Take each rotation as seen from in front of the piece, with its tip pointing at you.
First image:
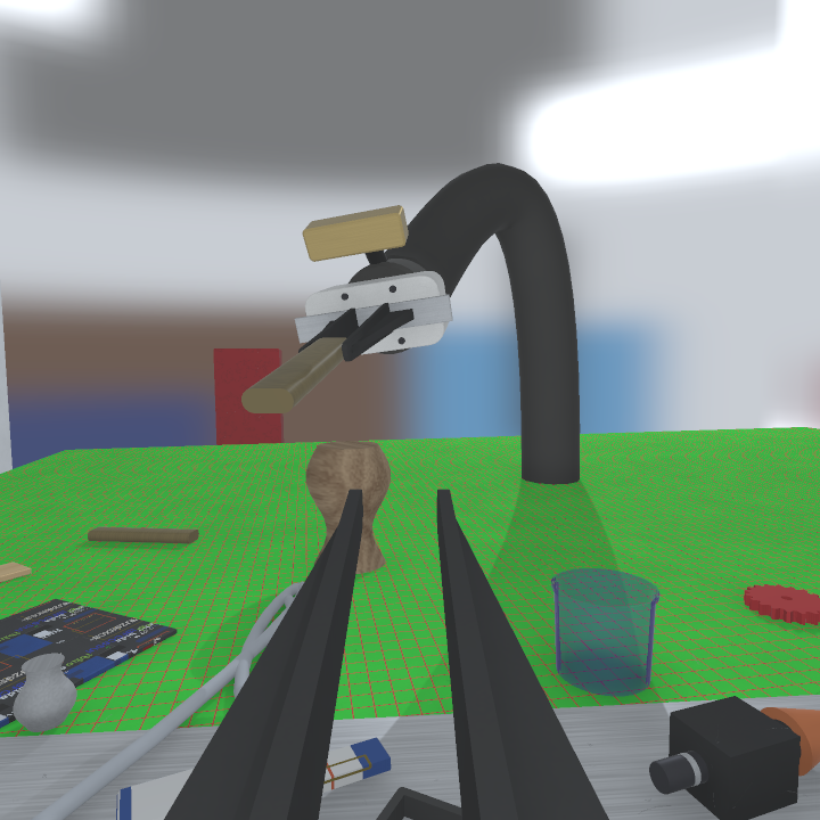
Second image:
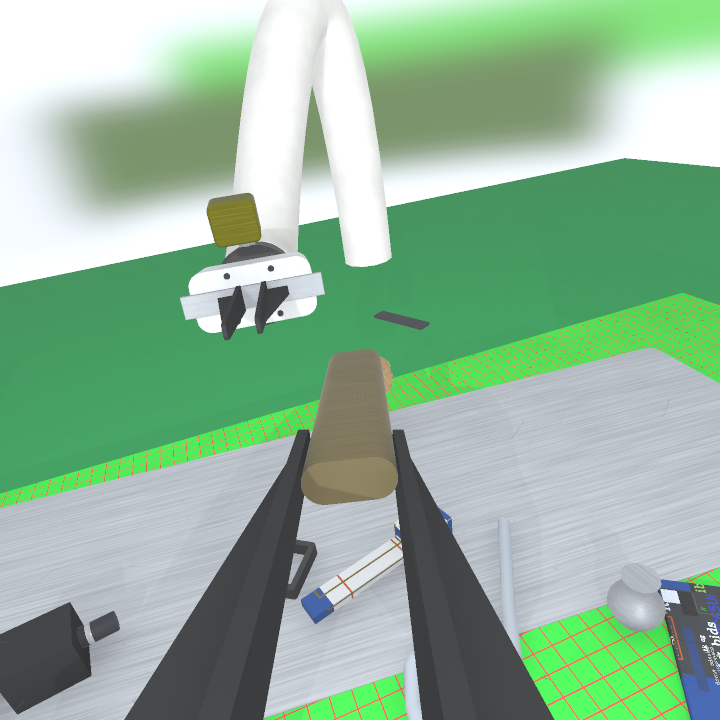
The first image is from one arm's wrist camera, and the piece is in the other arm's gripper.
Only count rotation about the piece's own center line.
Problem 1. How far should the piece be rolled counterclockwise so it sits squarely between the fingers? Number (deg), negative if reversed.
7

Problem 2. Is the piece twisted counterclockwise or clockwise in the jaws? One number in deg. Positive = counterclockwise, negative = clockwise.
-7
